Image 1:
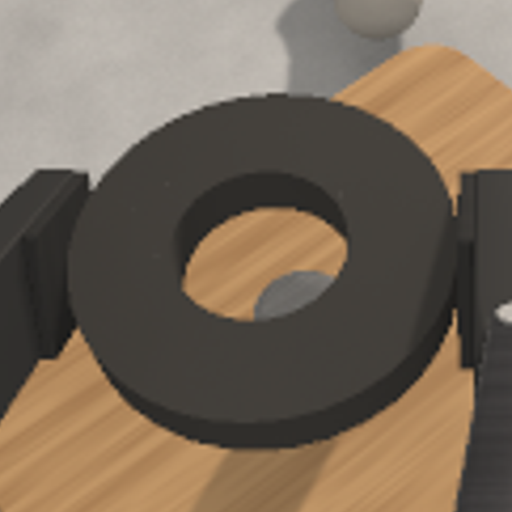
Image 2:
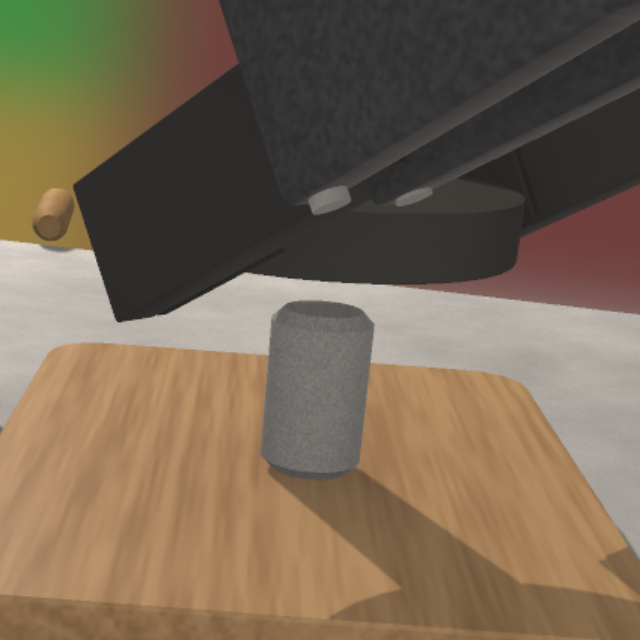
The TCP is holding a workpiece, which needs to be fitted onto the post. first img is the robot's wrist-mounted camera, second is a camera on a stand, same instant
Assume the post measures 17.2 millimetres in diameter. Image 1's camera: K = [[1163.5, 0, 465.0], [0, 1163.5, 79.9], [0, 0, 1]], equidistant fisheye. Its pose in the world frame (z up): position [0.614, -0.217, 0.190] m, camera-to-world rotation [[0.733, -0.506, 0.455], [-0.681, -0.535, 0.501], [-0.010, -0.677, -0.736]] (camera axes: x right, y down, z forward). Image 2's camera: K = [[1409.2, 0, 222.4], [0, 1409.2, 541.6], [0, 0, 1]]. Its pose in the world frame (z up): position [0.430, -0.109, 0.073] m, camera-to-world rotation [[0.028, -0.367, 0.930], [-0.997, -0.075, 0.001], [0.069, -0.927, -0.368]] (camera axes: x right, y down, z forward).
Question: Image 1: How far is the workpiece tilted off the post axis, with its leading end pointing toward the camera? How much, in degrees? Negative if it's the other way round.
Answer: 0
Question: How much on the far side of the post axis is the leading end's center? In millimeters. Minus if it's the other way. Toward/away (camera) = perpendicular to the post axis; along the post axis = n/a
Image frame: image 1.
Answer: -0.4
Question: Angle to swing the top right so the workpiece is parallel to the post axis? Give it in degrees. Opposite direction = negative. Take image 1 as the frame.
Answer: 0
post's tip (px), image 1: (301, 306)
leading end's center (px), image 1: (268, 277)
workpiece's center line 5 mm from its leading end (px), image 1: (263, 260)
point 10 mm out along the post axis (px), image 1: (293, 273)
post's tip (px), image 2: (324, 309)
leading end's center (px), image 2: (323, 244)
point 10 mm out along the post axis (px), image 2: (330, 248)
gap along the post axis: 11.2 mm
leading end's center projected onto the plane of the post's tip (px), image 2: (316, 313)
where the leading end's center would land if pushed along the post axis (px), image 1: (278, 313)
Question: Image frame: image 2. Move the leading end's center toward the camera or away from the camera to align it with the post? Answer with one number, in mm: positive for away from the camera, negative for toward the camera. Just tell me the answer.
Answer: +3.9
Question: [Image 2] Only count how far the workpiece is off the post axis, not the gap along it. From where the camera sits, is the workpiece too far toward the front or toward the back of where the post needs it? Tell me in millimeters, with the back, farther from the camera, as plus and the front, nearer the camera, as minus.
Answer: -3.9 mm
